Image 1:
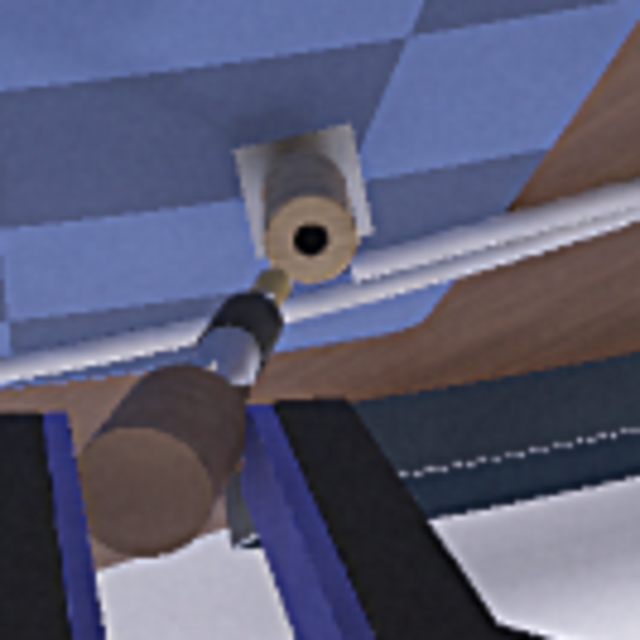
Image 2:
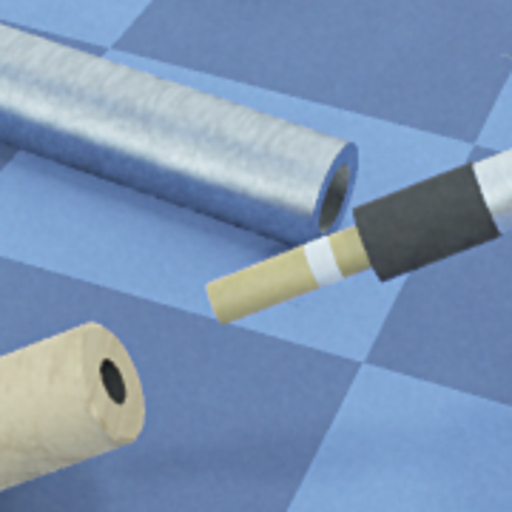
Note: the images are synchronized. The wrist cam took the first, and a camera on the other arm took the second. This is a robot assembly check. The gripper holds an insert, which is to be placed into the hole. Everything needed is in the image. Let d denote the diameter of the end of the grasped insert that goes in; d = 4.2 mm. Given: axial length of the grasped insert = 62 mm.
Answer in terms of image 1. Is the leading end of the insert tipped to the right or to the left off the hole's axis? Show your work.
Leading end at [273, 283]
50 mm back along its center line: [175, 439]
If it were straight, that would be at [284, 471]
The difference has a component of 106.2 px to the left
At about 11.52 px/mm, that's 106.2 / 11.52 = 9.2 mm
Its rear end leans asin(9.2 / 50) = 11° that way, so its leading end points to the right
=> Right
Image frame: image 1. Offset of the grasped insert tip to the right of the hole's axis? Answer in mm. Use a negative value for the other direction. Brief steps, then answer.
Leading end at [273, 283], hole at [311, 239]
Gap along the axis ≈ 10.6 mm
Pushed straight in, it lands at [272, 255]
Its miss has a component of 40.4 px to the left
Scale that way ≈ 8.19 px/mm
Offset = 40.4 / 8.19 = 4.9 mm
=> -4.9
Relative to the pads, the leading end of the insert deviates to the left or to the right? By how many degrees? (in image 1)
Right, 21°
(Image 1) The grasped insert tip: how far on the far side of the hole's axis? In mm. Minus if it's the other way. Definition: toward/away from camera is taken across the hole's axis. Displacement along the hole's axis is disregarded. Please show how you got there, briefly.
Image 1: leading end at [273, 283], hole at [311, 239]
Image 2: leading end at [215, 304], hole at [113, 381]
Let g be the gap along the axis, d the offset away from image 1's camera, and s the offset to the right in image 1
s ≈ -4.9 mm
In image 1 it looks 4.4 mm out along the axis: 0.32 g + 0.95 d + 0.04 s = 4.4
In image 2 it looks 11.2 mm out along the axis: 0.9 g - 0.18 d - 0.39 s = 11.2
Solving: g = 10.6 mm, d = 1.3 mm
=> 1.3
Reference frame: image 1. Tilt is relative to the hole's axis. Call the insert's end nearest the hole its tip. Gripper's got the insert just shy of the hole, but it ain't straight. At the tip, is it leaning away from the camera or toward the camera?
Away
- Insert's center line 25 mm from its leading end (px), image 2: [470, 205]
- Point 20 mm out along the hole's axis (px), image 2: [304, 309]
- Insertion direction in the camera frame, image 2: [-0.86, 0.35, 0.37]
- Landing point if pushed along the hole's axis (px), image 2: [117, 342]
